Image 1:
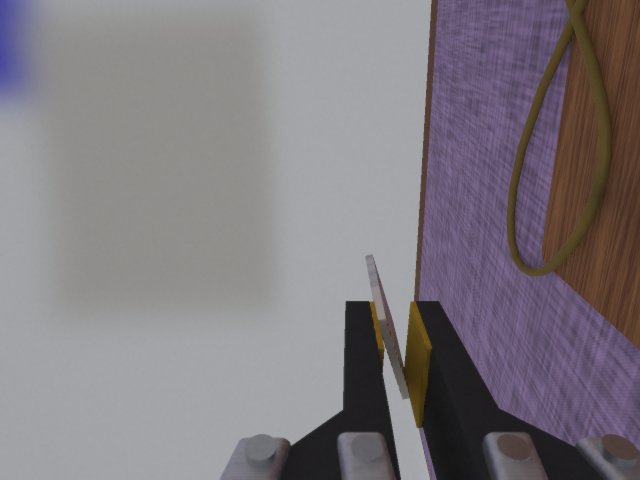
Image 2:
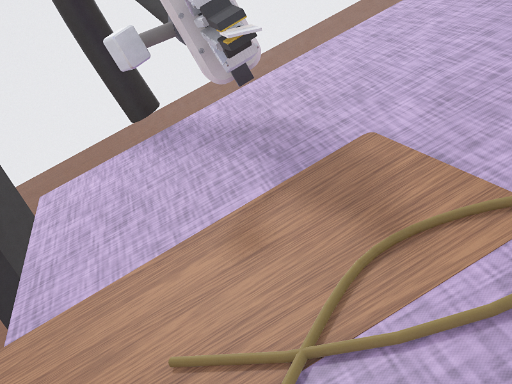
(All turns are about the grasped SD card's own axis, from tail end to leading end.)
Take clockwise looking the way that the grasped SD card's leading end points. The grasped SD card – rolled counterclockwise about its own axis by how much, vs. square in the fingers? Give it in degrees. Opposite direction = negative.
18
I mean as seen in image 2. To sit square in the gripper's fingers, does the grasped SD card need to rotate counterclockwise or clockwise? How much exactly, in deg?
18 degrees counterclockwise
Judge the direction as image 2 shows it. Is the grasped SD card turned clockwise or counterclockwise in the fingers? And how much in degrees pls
18 degrees clockwise
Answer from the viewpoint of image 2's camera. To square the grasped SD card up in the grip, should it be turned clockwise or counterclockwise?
counterclockwise
